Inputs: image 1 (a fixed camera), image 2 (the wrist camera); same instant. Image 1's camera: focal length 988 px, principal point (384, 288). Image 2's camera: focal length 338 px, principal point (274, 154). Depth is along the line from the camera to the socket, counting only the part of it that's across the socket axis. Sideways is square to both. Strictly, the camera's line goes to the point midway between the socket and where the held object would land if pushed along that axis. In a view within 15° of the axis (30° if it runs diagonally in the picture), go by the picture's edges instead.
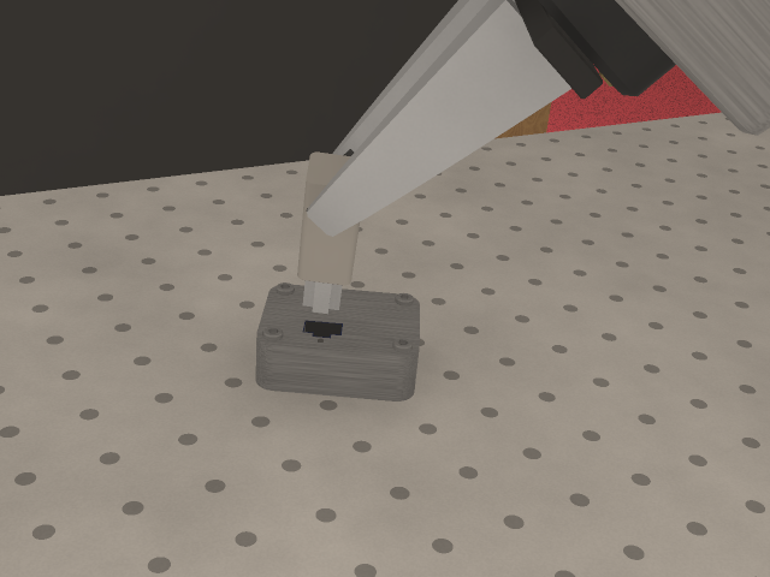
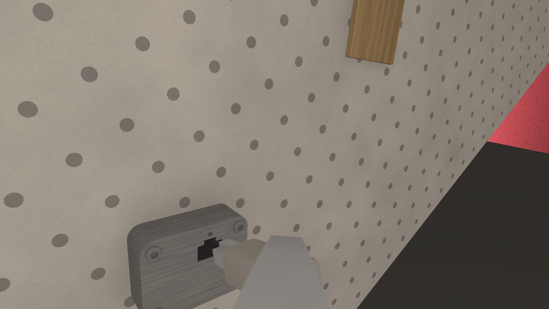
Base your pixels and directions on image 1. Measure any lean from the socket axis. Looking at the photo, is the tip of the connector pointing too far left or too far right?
It's pointing too far left.

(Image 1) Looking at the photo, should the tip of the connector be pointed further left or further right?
It should be pointed further right.

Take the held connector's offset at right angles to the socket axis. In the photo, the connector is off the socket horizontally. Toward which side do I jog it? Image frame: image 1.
The right side

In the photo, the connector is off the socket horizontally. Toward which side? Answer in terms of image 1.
The left side

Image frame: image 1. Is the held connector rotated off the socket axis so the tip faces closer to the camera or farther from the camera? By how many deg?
farther, 17 deg

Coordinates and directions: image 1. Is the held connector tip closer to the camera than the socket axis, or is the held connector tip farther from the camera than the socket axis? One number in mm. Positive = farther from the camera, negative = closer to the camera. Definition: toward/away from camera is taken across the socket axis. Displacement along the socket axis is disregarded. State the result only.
-5.5

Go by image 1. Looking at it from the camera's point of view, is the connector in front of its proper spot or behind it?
front
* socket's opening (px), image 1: (323, 327)
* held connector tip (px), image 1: (321, 301)
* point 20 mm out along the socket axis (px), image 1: (326, 274)
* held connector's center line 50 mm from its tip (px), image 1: (336, 180)
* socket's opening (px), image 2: (210, 250)
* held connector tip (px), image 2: (225, 252)
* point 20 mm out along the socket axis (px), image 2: (232, 271)
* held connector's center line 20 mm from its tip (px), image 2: (247, 262)
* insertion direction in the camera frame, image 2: [-0.62, -0.25, 0.75]
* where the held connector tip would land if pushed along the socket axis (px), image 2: (211, 239)
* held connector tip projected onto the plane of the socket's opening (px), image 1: (319, 336)
